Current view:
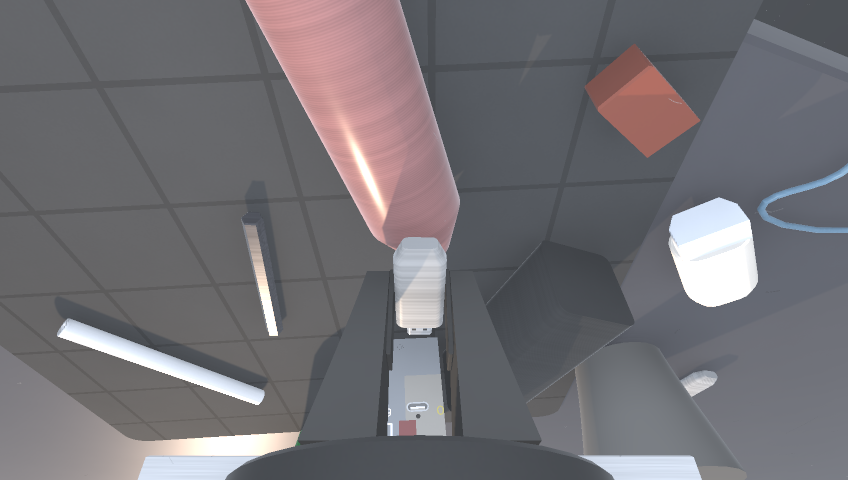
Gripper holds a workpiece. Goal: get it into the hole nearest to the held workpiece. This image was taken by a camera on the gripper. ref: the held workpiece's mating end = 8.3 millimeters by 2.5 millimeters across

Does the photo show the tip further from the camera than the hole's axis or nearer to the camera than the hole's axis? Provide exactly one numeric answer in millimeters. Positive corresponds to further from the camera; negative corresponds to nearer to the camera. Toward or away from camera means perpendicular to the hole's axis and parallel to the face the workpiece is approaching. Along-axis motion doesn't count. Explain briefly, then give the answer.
Tip at (419, 331), hole at (417, 406)
Gap along the axis ≈ 69.1 mm
Pushed straight in, it lands at (419, 412)
Its miss has a component of 5.5 px nearer to the camera
Scale that way ≈ 2.19 px/mm
Offset = 5.5 / 2.19 = 2.5 mm
Final answer: -2.5
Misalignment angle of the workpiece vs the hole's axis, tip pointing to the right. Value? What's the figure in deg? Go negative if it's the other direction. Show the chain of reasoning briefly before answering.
Tip at (419, 331)
30 mm back along its center line: (419, 273)
If it were straight, that would be at (419, 278)
The difference has a component of 0.3 px to the right
At about 3.39 px/mm, that's 0.3 / 3.39 = 0.1 mm
Its back end leans asin(0.1 / 30) = 0° that way
Final answer: 0
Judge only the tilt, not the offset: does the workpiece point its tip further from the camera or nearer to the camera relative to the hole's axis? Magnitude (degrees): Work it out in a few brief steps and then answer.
Tip at (419, 331)
30 mm back along its center line: (419, 273)
If it were straight, that would be at (419, 278)
The difference has a component of 4.5 px further from the camera
At about 2.7 px/mm, that's 4.5 / 2.7 = 1.7 mm
Its back end leans asin(1.7 / 30) = 3° that way, so its tip points nearer to the camera
Final answer: 3 degrees nearer
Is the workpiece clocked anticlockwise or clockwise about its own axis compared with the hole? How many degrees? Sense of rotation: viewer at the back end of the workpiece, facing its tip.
3 degrees clockwise
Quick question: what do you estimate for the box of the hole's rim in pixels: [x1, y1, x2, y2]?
[408, 403, 427, 410]
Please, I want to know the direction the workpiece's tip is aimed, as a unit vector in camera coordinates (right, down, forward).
[0.00, 0.72, 0.70]
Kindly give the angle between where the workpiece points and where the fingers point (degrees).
95
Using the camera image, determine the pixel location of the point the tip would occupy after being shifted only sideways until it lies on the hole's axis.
(417, 325)
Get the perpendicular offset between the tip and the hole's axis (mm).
2.6
